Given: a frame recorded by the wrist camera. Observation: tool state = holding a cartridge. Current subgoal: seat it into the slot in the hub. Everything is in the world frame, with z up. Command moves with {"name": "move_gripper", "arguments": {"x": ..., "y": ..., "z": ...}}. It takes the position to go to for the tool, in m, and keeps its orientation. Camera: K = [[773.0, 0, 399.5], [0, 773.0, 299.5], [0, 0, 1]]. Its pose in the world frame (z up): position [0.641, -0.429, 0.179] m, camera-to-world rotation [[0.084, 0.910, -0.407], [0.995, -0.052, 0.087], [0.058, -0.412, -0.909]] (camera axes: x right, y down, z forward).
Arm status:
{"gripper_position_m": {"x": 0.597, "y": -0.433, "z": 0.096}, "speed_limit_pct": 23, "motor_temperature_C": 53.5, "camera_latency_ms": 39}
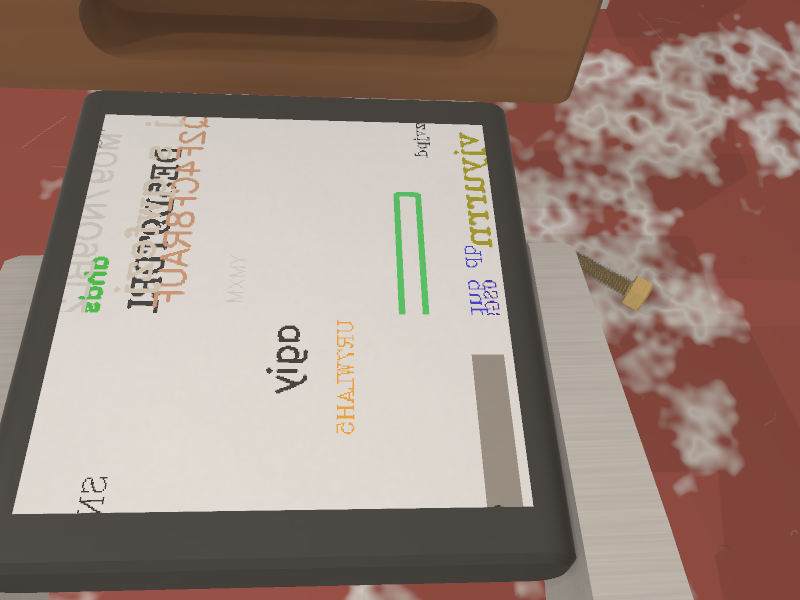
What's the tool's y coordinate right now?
-0.433
